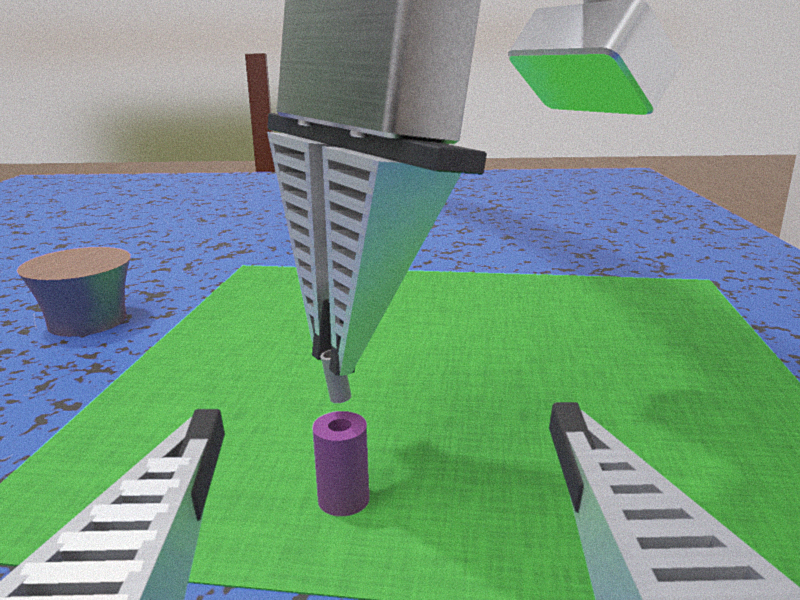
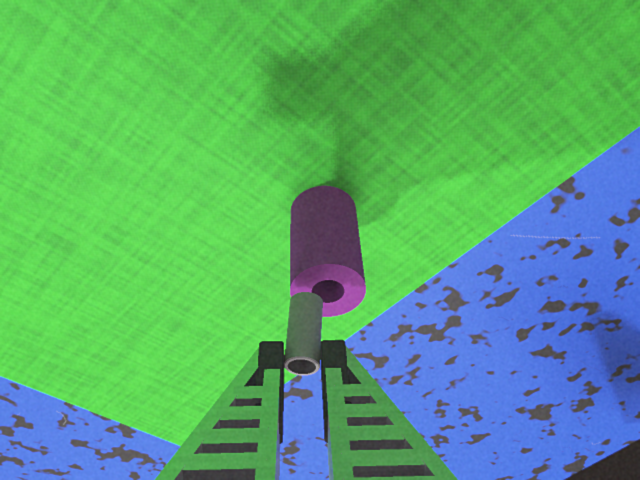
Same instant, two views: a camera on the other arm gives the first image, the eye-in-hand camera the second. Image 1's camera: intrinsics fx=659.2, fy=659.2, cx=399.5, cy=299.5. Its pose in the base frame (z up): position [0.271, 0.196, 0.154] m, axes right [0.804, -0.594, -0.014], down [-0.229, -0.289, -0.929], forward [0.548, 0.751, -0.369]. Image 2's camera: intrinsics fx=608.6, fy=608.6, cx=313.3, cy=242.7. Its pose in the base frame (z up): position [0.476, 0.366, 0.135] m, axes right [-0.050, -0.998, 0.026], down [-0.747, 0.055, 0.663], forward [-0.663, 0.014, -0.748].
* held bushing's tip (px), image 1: [340, 397]
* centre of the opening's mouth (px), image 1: [339, 425]
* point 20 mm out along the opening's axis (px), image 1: [336, 373]
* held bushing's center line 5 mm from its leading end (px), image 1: [338, 385]
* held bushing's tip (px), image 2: [306, 302]
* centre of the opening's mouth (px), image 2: [328, 291]
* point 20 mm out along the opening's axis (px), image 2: [331, 357]
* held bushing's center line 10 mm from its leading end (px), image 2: [303, 338]
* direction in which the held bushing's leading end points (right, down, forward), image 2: [0.05, -0.74, 0.67]
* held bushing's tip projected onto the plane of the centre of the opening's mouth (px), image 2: [305, 281]
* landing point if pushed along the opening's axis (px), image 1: [341, 414]
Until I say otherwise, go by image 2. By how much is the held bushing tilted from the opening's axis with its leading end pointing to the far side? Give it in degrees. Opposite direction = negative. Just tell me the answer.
-6
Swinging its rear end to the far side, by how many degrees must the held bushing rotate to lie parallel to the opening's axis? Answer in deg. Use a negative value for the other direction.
-6
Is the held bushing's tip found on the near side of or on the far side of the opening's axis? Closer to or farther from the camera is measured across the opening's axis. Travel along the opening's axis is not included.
near side
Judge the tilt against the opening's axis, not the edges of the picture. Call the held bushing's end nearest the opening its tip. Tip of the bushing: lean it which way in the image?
Left
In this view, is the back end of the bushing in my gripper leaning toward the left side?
Yes
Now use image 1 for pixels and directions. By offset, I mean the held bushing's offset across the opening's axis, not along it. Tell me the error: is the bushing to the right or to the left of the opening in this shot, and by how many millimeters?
To the right, 1 millimeter
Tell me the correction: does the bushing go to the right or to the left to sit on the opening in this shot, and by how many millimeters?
To the left, 1 millimeter
